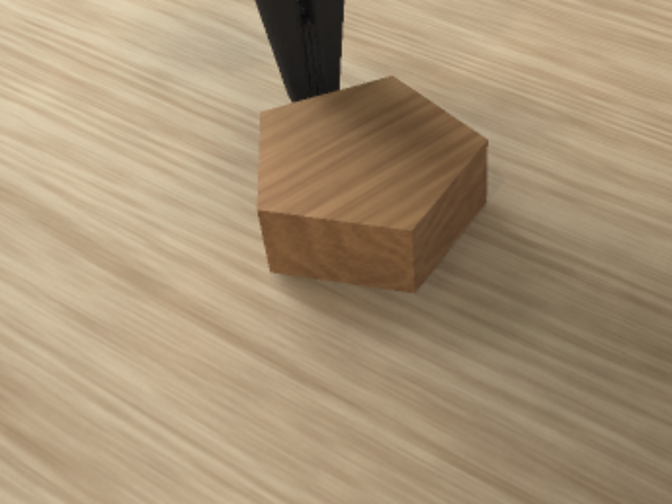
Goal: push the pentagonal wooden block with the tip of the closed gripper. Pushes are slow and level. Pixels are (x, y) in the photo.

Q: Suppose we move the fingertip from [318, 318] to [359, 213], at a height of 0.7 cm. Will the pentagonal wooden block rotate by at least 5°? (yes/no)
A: no

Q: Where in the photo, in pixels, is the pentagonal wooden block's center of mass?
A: [365, 182]

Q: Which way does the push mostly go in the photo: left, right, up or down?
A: up
